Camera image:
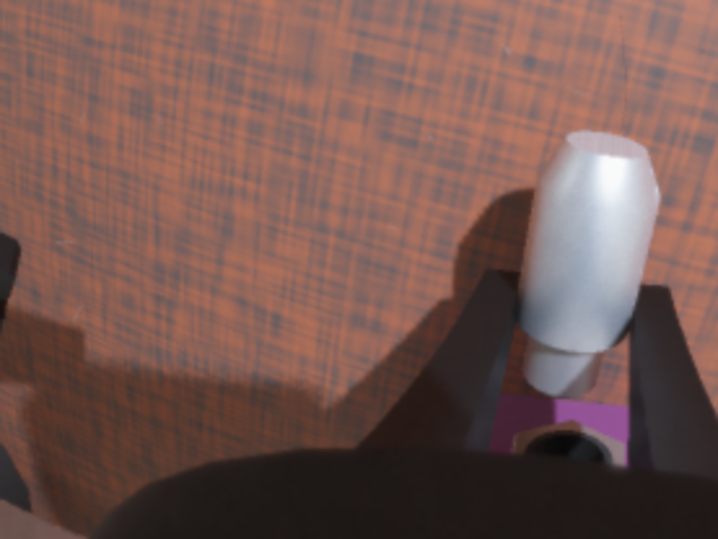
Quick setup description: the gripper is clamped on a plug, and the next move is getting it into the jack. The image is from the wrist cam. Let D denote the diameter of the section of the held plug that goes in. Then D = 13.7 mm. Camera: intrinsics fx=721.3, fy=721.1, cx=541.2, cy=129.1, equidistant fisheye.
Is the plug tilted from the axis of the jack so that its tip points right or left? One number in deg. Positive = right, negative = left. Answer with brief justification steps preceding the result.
Tip at [558, 382]
30 mm back along its center line: [588, 238]
If it were straight, that would be at [572, 236]
The difference has a component of 15.9 px right
At about 6.04 px/mm, that's 15.9 / 6.04 = 2.6 mm
Its rear end leans asin(2.6 / 30) = 5° that way, so its tip points left
Answer: -5
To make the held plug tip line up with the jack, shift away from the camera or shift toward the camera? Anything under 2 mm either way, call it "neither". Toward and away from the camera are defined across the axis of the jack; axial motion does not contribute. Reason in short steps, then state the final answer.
Tip at [558, 382], jack at [568, 457]
Gap along the axis ≈ 15.4 mm
Pushed straight in, it lands at [551, 445]
Its miss has a component of 11.1 px away from the camera
Scale that way ≈ 3.32 px/mm
Offset = 11.1 / 3.32 = 3.3 mm
Answer: toward
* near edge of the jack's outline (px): [565, 482]
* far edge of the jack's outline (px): [570, 435]
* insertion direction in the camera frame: [-0.07, 0.96, 0.27]
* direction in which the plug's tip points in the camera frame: [-0.16, 0.95, 0.28]
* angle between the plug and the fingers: 90°
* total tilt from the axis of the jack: 5°
